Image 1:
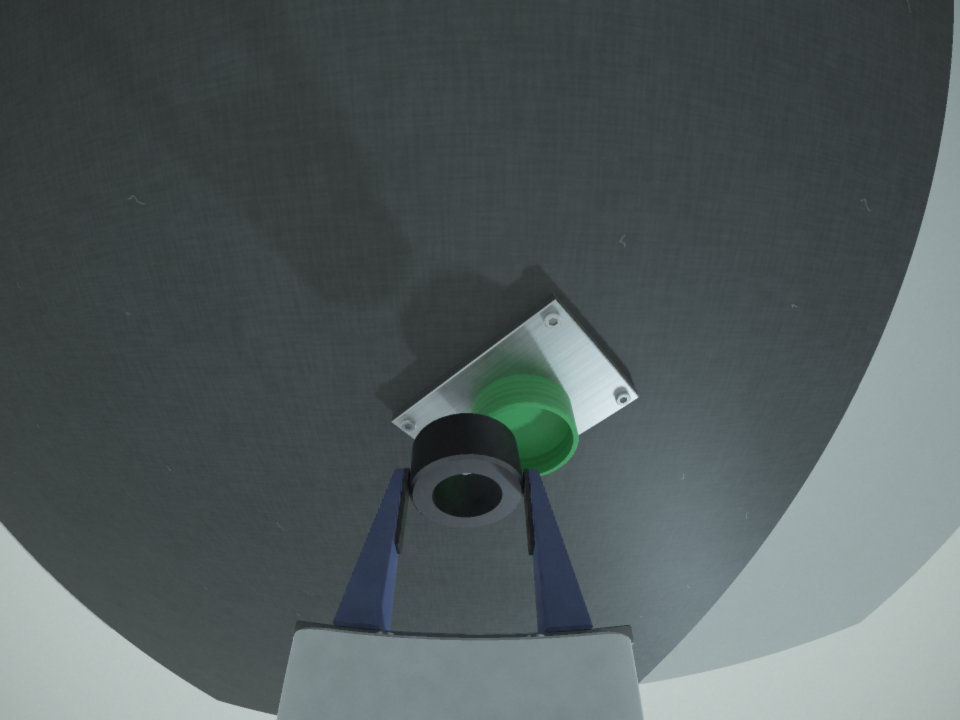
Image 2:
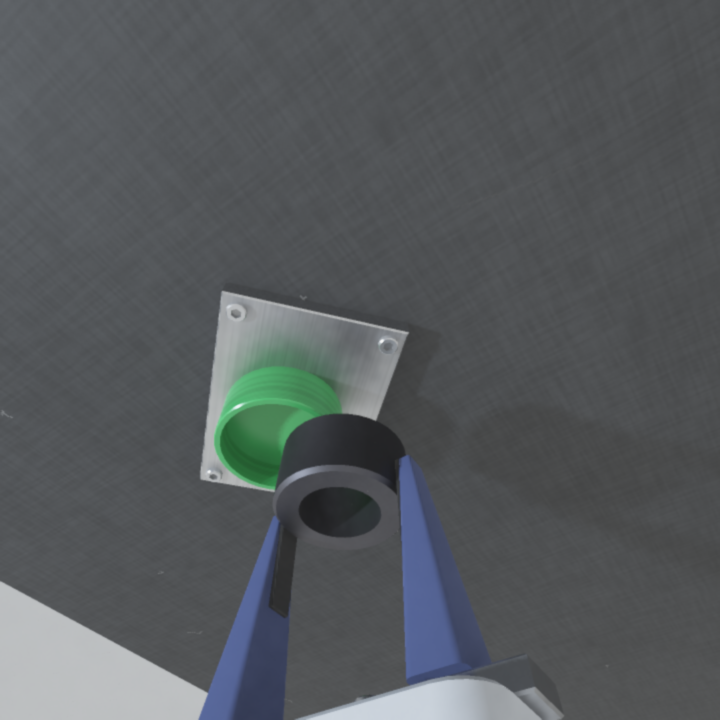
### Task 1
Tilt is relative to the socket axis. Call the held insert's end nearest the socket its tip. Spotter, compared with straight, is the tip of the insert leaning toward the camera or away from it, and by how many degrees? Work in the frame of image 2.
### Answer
Toward the camera, 3°
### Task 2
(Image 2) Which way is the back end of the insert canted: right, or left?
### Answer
It's canted left.
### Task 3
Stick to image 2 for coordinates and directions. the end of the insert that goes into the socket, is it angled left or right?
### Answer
right
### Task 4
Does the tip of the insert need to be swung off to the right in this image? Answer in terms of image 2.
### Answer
No.
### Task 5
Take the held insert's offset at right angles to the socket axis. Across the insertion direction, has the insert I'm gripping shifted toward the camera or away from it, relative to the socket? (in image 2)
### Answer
It has shifted toward the camera.
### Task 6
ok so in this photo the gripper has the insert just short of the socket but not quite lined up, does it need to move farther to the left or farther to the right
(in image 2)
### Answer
farther to the left
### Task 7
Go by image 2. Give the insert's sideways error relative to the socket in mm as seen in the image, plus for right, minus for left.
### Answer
+21.8 mm
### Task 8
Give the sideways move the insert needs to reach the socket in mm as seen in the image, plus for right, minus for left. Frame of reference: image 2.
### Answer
-21.8 mm
